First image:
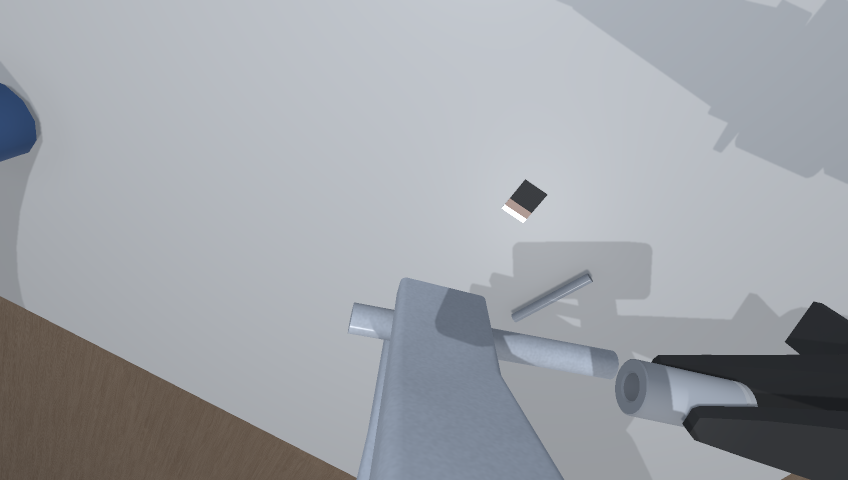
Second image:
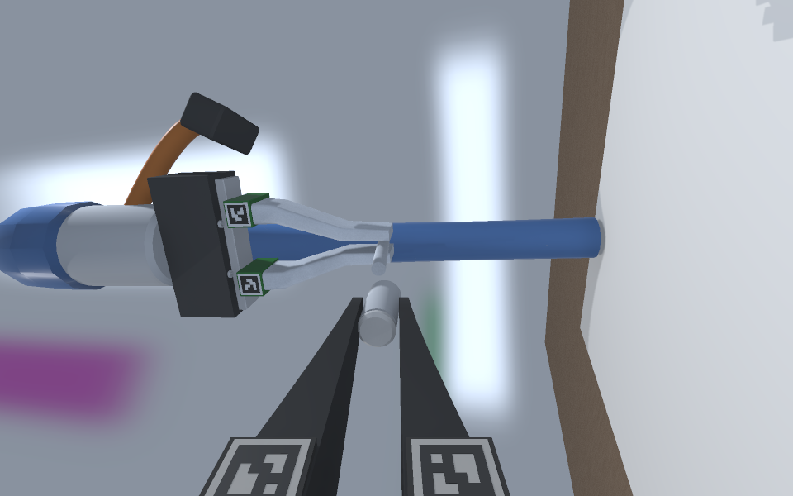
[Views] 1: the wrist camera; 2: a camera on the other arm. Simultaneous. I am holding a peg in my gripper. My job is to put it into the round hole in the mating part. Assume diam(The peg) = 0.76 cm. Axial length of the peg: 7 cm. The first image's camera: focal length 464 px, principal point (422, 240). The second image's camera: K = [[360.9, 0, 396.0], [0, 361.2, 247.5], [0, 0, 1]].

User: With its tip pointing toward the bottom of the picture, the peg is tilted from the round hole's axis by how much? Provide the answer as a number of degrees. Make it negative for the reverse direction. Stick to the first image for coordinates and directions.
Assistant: -2

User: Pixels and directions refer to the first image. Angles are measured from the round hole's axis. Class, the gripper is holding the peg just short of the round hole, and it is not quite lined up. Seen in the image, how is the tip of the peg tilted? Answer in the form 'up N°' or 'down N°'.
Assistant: up 2°

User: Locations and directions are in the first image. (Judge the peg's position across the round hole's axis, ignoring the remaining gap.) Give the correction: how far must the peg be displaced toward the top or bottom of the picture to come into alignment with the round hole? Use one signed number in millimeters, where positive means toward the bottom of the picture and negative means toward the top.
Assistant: +5 mm

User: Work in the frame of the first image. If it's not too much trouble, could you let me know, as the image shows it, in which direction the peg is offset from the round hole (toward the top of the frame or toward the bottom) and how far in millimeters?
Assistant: Toward the top of the frame, 5 mm

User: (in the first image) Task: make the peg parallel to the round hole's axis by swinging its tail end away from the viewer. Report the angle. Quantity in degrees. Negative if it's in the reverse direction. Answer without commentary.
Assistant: 2

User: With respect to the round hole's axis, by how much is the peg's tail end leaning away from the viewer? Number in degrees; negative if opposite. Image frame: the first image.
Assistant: -2

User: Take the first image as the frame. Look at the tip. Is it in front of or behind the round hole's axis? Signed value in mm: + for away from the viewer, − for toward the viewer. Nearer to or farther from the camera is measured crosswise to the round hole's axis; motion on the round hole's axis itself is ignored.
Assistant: -9
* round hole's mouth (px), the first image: (630, 386)
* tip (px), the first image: (610, 364)
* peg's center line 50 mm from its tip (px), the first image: (430, 332)
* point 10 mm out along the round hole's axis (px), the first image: (597, 379)
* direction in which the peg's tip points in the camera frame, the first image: [0.97, 0.21, 0.16]
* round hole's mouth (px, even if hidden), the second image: (385, 294)
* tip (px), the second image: (378, 269)
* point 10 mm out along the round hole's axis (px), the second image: (386, 286)
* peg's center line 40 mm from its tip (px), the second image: (382, 246)
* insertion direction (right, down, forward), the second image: [-0.07, 0.30, -0.95]
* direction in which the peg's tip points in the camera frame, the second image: [-0.02, 0.30, -0.96]
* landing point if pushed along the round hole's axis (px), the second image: (375, 277)
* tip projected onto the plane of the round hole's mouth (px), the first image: (651, 373)

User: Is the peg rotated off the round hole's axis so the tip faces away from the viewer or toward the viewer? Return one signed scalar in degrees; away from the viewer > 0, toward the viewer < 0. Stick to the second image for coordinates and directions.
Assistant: -1

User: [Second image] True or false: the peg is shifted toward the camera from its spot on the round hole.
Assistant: True
